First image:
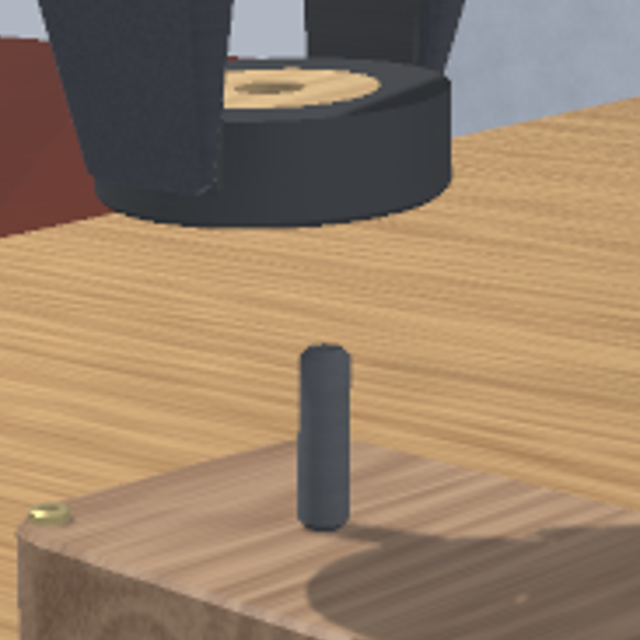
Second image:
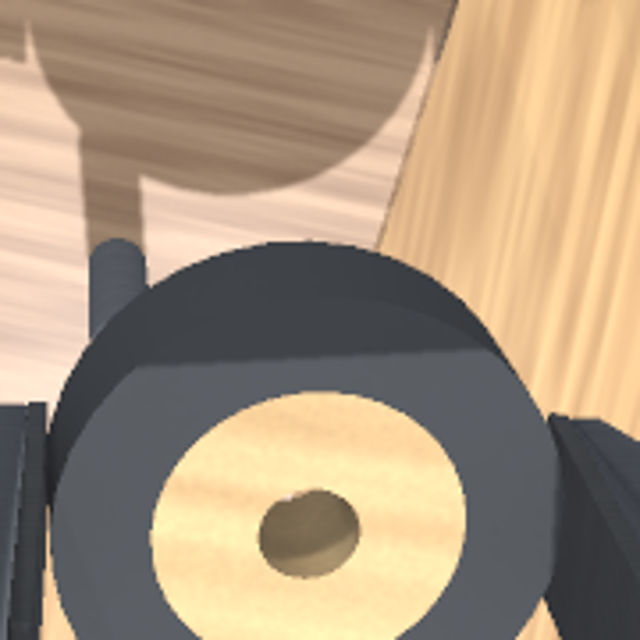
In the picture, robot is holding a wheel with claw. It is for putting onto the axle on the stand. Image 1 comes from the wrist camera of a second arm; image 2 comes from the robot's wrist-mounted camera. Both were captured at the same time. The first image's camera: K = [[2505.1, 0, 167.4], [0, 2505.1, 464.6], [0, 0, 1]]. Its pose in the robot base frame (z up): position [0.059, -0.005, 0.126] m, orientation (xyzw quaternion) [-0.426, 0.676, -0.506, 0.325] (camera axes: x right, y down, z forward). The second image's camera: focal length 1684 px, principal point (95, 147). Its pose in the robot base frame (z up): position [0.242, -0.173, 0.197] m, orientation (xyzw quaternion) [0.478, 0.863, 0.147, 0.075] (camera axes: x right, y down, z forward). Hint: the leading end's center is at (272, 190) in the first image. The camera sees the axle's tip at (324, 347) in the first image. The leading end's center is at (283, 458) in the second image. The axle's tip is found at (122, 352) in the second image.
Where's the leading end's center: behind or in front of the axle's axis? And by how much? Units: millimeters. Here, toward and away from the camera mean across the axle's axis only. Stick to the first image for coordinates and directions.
in front, 11 mm

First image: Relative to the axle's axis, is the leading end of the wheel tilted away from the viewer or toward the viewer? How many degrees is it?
away, 2°

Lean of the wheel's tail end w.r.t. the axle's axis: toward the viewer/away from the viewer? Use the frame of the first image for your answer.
toward

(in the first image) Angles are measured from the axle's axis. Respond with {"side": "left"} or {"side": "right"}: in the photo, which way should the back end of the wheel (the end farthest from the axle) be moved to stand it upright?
{"side": "right"}

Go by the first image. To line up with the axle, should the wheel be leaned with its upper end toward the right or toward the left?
Its upper end should be leaned toward the right.
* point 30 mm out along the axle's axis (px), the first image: (327, 74)
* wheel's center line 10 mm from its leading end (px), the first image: (269, 95)
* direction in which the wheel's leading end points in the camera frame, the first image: [0.04, 0.95, 0.32]
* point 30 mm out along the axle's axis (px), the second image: (133, 537)
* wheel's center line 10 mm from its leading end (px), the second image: (307, 528)
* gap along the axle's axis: 19 mm
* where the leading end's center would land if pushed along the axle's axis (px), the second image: (258, 349)
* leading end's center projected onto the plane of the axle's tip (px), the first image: (271, 370)
